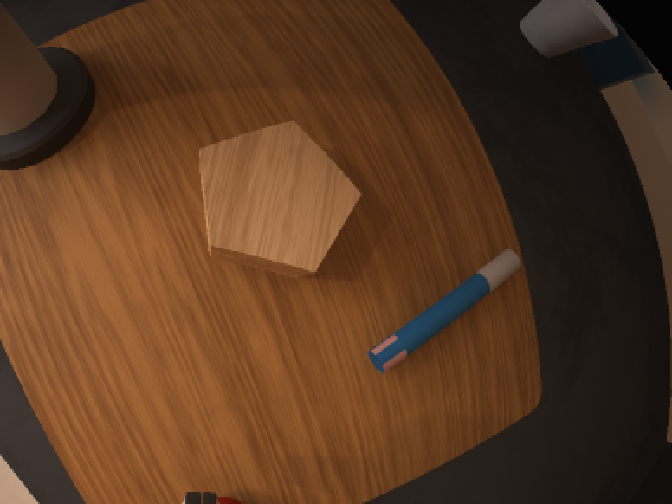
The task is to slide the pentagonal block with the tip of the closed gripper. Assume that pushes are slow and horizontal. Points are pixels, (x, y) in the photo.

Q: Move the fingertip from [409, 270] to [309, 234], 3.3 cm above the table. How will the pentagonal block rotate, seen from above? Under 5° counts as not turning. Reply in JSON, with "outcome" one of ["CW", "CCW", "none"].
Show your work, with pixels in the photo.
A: In the photo, it goes mostly left.
The center of mass is at [271, 202]. Projected to the push's height, it's at [276, 194].
The push's line passes below the center of mass.
Pushing left, below the center of mass, turns it clockwise.
Answer: {"outcome": "CW"}
